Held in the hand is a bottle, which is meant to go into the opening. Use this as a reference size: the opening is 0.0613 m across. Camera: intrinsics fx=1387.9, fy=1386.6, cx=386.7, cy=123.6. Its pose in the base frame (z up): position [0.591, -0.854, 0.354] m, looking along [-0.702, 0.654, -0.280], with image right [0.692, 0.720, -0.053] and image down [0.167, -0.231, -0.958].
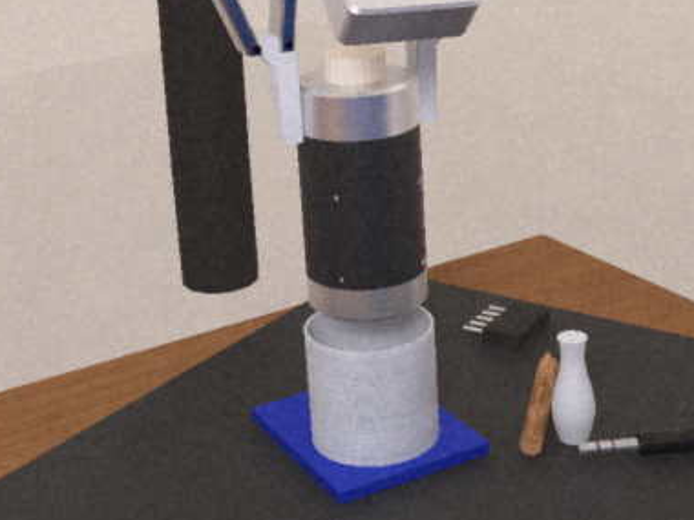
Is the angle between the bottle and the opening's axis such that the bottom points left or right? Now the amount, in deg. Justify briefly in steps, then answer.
Bottom at x=368, y=298
50 mm back along its center line: x=362, y=202
If it were straight, that would be at x=362, y=202
The difference has a component of 0.2 px right
At about 2.09 px/mm, that's 0.2 / 2.09 = 0.1 mm
Its back end leans asin(0.1 / 50) = 0° that way
Answer: 0 degrees

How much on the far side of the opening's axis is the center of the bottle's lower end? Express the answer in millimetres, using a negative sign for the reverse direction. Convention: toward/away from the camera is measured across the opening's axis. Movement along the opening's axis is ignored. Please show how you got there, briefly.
Bottom at x=368, y=298, opening at x=368, y=324
Gap along the axis ≈ 14.2 mm
Pushed straight in, it lands at x=369, y=325
Its miss has a component of 1.0 px toward the camera
Scale that way ≈ 0.85 px/mm
Offset = 1.0 / 0.85 = 1.2 mm
Answer: -1.2

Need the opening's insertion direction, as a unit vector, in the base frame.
[0.00, 0.00, -1.00]

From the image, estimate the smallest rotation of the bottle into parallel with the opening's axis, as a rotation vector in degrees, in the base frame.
[0, 0, 0]

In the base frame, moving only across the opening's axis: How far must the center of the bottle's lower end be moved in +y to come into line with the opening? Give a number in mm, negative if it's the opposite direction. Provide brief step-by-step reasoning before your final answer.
Move right ≈ -0.5 mm, along [0.66, 0.75, 0.00]
Move away from the camera ≈ 1.1 mm, along [-0.75, 0.66, 0.00]
y: -0.5 × 0.75 + 1.1 × 0.66 = 0.4 mm
Answer: 0.4
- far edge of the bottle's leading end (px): x=366, y=277
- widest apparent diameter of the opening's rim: 124 px
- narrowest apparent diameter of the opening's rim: 52 px
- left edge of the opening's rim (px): x=306, y=328
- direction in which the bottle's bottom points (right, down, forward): [0.05, 0.96, 0.28]
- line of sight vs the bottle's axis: 67 degrees
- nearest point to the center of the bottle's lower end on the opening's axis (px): x=367, y=297
